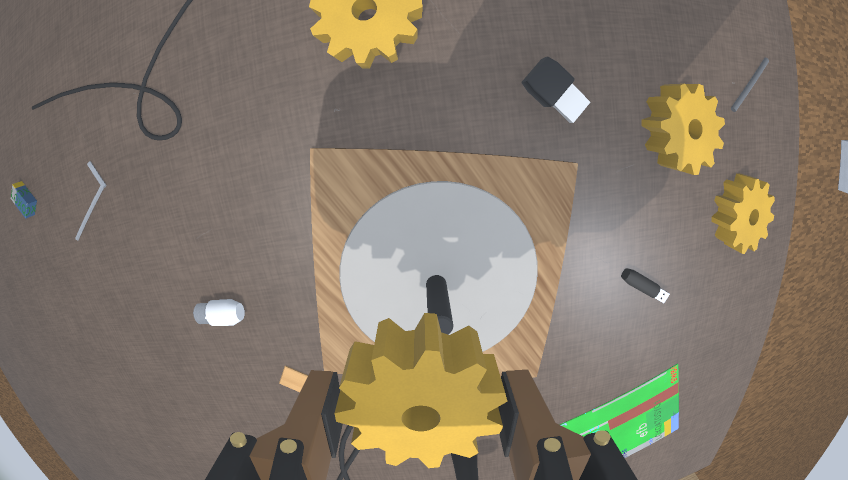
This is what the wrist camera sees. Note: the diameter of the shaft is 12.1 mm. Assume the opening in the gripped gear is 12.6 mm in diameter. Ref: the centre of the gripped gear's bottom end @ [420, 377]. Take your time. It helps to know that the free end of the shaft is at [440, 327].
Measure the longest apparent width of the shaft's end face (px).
22 px

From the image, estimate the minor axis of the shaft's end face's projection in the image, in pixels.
18 px

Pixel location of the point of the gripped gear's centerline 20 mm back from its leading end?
[420, 416]

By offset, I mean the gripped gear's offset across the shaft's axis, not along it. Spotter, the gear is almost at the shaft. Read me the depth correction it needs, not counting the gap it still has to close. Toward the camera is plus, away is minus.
-5.6 mm

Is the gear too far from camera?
No

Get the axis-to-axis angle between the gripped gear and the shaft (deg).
0°
